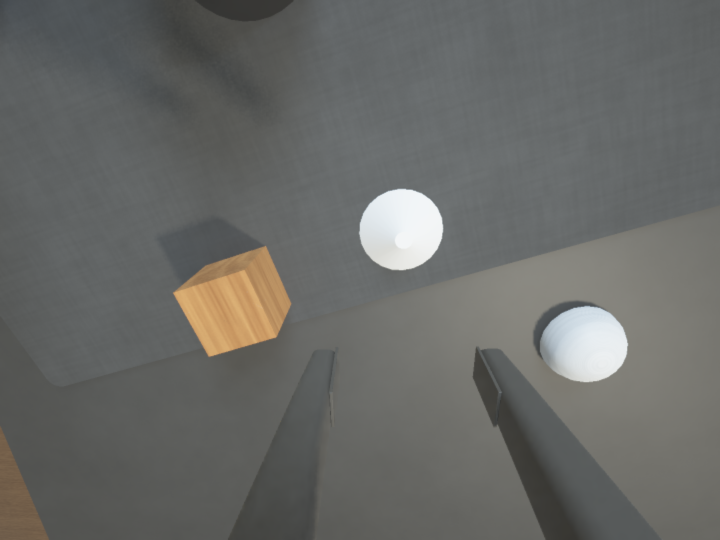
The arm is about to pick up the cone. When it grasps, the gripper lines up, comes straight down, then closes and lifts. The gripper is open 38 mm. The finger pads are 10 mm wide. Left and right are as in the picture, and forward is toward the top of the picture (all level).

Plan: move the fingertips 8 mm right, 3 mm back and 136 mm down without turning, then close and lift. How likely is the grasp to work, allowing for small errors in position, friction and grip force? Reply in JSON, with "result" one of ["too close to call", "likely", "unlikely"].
{"result": "unlikely"}

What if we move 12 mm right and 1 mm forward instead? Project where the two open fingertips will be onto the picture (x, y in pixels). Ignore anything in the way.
(383, 360) and (519, 359)

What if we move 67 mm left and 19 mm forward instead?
(88, 299) and (227, 298)

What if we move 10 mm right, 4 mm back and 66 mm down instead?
(371, 285) and (455, 284)

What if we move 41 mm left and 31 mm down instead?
(232, 310) and (336, 309)

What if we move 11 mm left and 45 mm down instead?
(320, 295) and (416, 294)

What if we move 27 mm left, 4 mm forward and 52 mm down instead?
(284, 280) and (376, 279)

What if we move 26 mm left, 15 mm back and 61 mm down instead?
(293, 310) and (377, 309)
